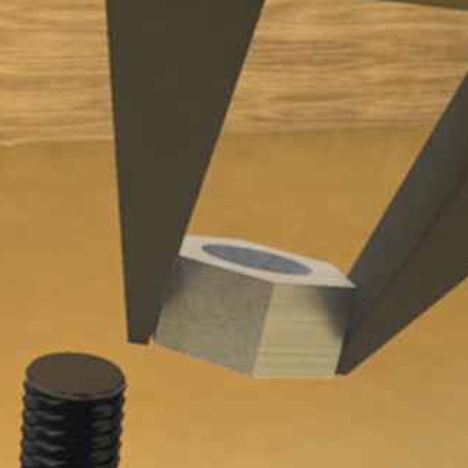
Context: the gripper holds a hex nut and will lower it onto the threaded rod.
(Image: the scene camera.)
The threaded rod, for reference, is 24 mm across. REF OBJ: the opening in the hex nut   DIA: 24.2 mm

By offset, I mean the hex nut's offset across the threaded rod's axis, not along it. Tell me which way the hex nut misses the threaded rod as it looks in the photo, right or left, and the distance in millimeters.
Right, 34.7 millimeters
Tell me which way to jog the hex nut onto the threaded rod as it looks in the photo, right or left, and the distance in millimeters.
Left, 34.7 millimeters
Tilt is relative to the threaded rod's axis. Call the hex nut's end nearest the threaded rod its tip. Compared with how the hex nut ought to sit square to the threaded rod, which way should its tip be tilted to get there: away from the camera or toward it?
Away from the camera
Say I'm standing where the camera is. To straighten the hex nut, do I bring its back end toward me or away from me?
Toward
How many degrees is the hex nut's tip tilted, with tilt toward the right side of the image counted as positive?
-7°
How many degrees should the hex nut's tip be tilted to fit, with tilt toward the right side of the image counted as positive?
7°
